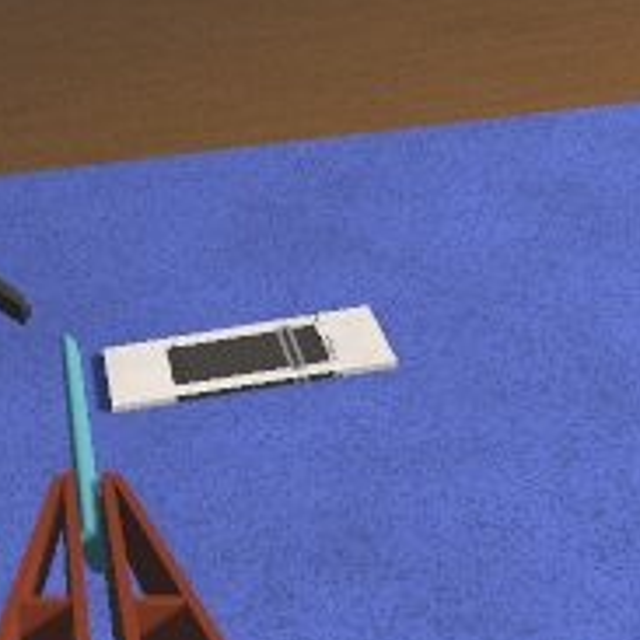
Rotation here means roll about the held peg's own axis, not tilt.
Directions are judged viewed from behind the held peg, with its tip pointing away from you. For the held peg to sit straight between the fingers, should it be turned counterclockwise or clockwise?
Clockwise

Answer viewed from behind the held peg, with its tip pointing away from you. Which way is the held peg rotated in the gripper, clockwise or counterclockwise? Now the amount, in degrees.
18.9° counterclockwise
